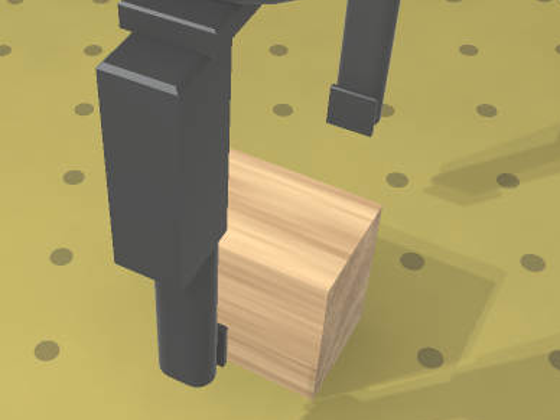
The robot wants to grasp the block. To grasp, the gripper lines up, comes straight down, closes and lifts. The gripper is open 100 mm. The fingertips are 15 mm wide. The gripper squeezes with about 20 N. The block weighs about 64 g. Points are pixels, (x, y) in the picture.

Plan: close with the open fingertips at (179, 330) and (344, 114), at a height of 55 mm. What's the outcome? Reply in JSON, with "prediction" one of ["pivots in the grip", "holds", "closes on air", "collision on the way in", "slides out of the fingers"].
{"prediction": "closes on air"}
